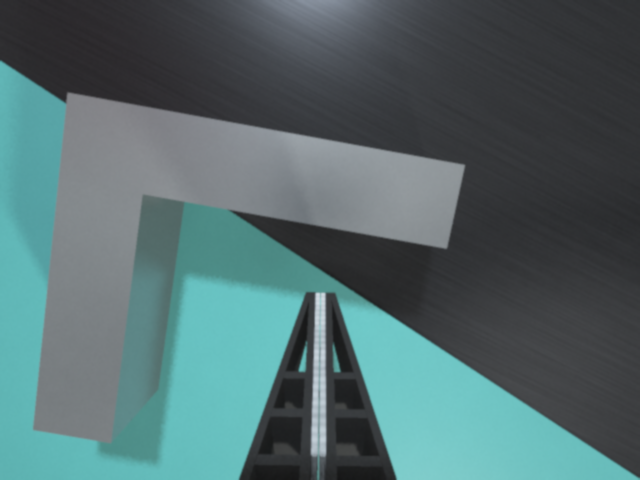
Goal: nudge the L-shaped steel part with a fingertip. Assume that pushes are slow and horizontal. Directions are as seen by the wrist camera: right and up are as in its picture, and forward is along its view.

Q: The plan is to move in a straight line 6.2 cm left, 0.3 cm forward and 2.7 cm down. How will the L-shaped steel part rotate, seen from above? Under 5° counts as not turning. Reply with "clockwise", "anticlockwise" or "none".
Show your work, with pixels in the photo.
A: The push goes from (320, 307) to (91, 404).
In the photo, it goes mostly left.
The center of mass is at (205, 228).
The push's line passes below the center of mass.
Pushing left, below the center of mass, turns it clockwise.
Answer: clockwise
